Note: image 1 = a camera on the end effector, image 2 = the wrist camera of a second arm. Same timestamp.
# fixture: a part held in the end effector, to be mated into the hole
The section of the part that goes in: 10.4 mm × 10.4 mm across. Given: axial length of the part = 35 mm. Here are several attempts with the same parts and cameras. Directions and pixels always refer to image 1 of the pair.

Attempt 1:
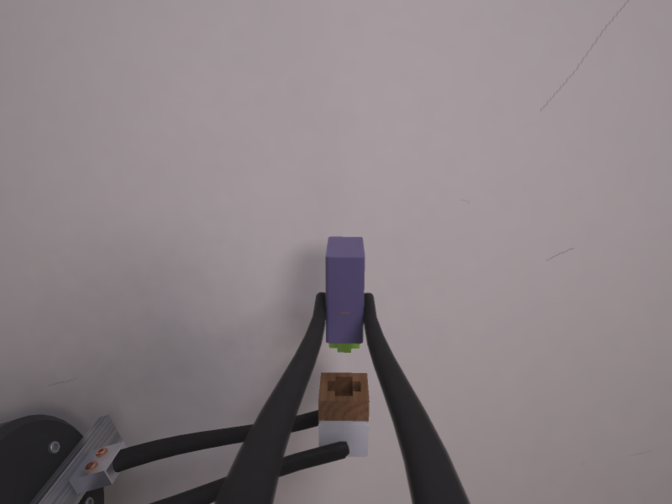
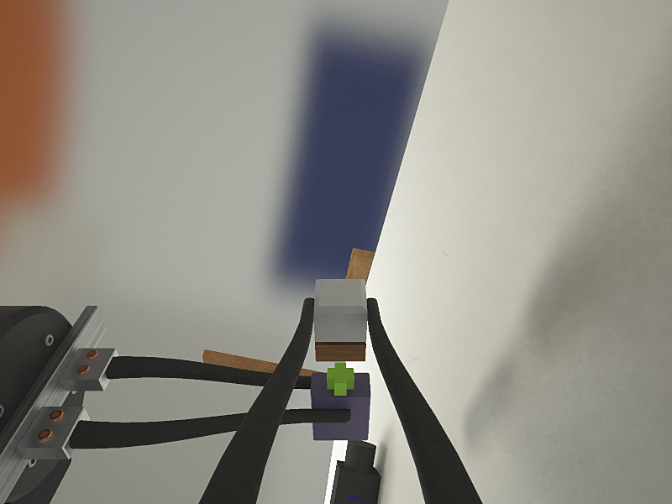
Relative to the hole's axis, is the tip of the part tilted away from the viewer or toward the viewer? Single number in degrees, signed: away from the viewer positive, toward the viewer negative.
0

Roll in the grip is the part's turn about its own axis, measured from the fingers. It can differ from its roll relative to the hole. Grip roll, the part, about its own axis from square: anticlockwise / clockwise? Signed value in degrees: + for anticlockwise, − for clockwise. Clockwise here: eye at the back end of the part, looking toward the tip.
0

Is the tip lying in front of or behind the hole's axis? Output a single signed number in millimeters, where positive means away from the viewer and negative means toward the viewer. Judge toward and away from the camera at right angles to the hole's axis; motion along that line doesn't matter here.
0
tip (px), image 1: [344, 345]
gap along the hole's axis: 16 mm

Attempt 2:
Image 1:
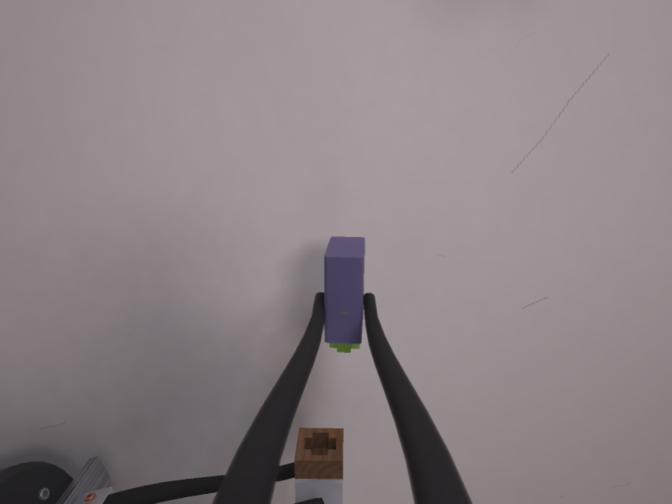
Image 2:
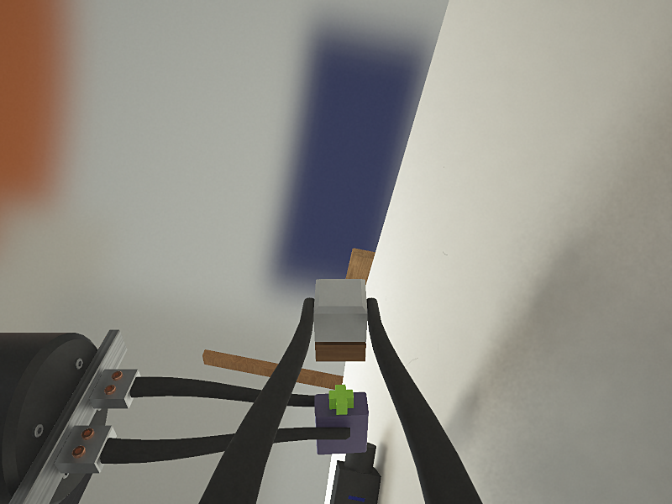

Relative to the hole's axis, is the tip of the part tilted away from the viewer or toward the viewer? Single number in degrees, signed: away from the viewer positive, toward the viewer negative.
0

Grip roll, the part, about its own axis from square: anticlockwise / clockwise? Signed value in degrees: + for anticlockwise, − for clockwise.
-3

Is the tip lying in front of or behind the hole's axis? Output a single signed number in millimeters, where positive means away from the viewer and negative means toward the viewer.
0
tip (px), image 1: [344, 345]
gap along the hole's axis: 40 mm

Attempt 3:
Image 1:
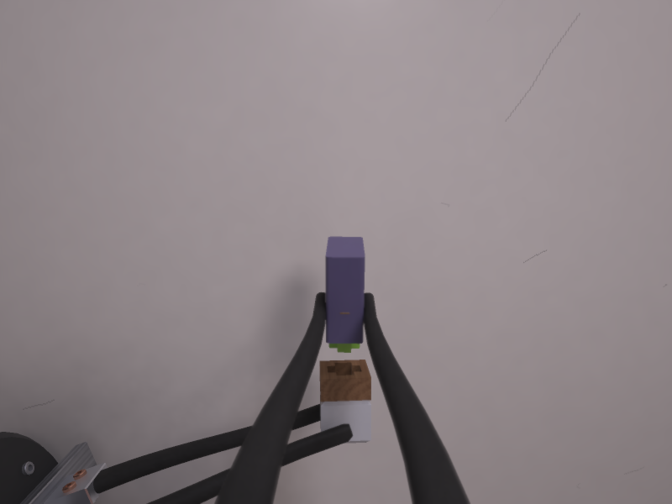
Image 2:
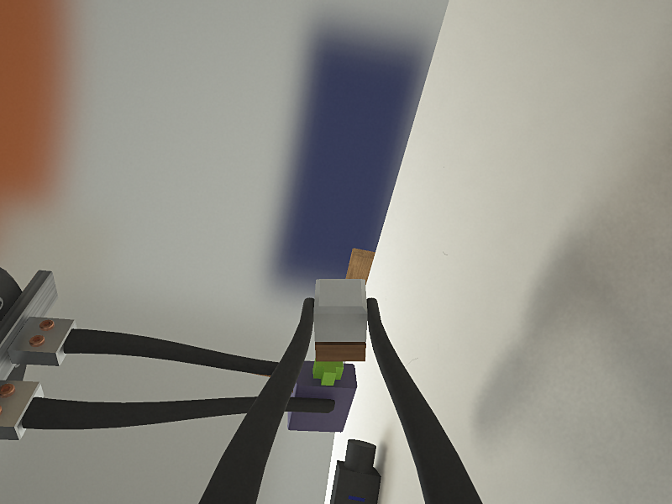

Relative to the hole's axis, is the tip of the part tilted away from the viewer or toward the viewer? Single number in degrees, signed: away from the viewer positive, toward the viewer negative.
10

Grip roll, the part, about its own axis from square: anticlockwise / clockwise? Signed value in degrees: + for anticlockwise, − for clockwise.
0

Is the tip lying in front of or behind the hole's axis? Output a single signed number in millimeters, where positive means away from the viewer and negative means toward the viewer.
-4
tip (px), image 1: [344, 345]
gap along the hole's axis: 10 mm

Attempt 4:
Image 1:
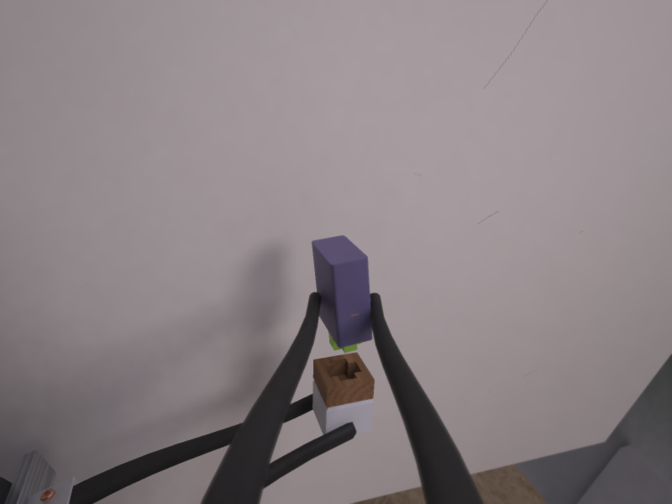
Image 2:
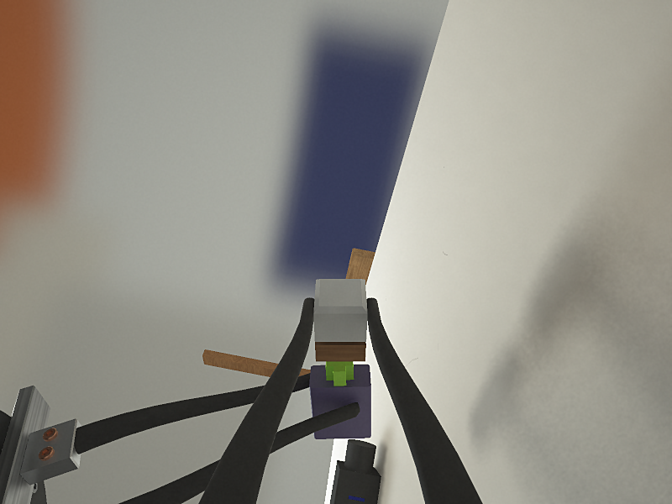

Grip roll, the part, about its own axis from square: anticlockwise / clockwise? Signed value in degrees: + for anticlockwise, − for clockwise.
19

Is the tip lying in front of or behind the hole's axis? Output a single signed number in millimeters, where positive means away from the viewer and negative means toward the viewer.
0
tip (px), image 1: [345, 344]
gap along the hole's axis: 11 mm

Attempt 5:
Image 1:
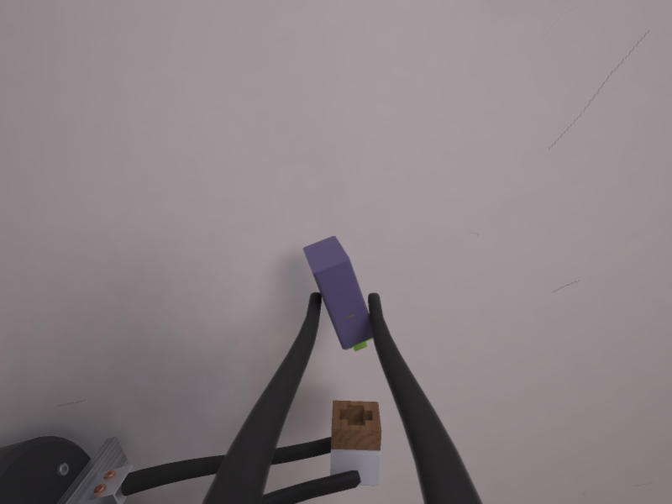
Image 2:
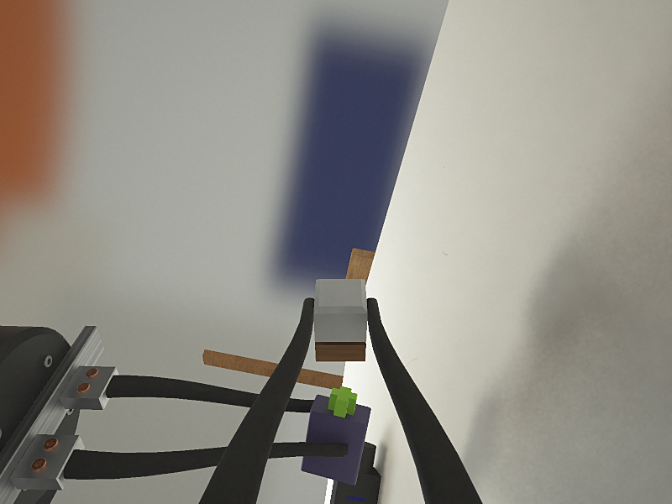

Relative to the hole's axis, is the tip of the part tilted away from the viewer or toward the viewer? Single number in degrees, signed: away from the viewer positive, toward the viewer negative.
11

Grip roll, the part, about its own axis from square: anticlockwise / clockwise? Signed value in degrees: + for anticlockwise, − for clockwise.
14

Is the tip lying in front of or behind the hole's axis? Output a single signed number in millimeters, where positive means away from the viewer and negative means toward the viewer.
1
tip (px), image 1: [357, 341]
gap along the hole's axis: 28 mm

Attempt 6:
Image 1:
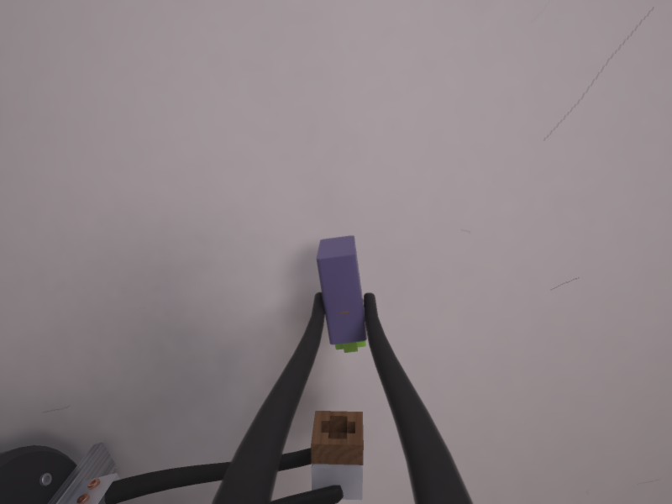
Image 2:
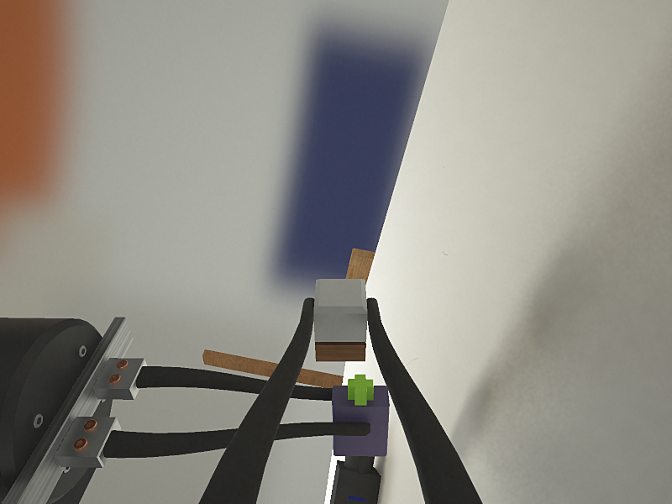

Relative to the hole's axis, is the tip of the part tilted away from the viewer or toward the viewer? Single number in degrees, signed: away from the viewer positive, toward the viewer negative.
-1

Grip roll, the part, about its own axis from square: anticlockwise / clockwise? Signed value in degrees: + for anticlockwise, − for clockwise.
0

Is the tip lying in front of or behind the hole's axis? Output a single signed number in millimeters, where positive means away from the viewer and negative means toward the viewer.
8
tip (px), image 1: [350, 345]
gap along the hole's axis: 27 mm
